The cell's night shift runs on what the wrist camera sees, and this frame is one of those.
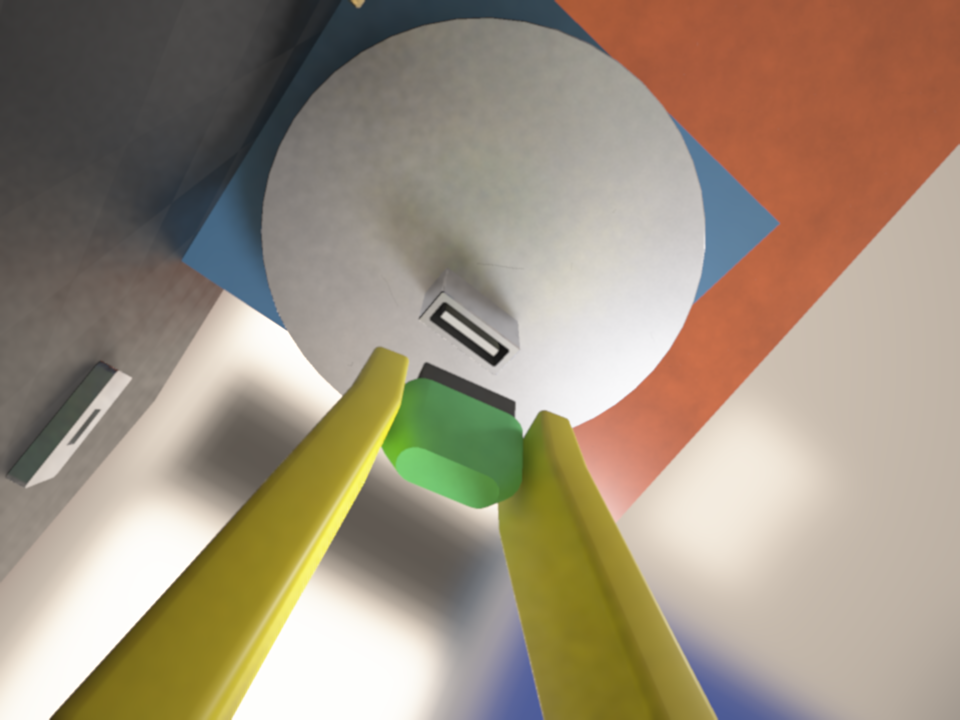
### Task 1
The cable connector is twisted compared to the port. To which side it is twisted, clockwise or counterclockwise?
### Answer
Counterclockwise
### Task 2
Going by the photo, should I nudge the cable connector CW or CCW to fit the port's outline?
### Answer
Nudge it 14.9° CW.
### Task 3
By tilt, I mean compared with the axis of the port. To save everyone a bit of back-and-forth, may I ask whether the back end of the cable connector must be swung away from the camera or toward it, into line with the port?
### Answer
Away
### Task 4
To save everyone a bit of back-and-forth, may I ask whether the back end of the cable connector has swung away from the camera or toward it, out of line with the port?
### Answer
Toward
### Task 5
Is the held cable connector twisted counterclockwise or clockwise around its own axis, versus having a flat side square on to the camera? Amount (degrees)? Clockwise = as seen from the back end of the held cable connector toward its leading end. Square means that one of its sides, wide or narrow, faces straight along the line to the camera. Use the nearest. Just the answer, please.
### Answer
clockwise, 13.7°
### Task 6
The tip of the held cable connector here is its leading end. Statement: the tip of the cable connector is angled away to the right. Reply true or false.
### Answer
true
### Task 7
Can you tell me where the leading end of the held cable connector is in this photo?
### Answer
[465, 392]
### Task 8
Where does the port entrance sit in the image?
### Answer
[469, 335]
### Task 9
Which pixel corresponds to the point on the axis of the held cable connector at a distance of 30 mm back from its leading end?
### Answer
[450, 466]
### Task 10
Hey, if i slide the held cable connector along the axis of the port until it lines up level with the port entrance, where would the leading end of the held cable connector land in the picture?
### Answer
[469, 335]
